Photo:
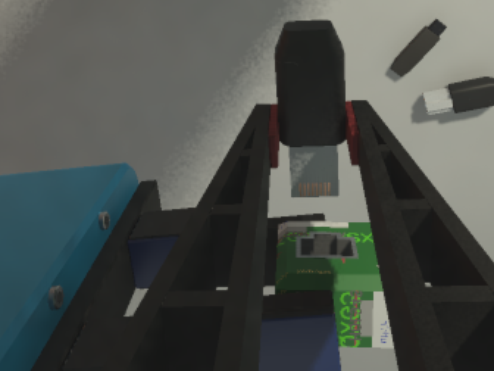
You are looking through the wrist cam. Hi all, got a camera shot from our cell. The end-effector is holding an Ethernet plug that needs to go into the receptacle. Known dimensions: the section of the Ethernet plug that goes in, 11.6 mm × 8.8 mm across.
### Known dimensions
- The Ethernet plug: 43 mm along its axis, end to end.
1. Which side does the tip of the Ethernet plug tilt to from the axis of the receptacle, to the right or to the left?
right

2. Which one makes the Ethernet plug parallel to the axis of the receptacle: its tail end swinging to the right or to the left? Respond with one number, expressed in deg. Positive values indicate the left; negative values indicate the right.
-2

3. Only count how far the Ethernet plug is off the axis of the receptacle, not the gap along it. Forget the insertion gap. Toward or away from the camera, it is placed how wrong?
Too far away from the camera

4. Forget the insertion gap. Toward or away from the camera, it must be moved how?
Toward the camera

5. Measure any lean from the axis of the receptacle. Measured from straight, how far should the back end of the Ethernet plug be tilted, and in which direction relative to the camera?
6°, away from the camera

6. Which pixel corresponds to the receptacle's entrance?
(326, 247)

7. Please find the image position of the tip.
(314, 190)

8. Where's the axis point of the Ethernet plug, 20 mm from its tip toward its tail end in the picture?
(311, 116)

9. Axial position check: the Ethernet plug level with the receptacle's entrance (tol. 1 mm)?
no

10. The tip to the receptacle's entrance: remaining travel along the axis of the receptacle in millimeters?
11.0 mm

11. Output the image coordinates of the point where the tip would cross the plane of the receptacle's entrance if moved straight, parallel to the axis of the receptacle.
(314, 230)

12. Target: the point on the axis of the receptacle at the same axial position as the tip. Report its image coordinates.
(326, 204)

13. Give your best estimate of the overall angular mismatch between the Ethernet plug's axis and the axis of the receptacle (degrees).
6
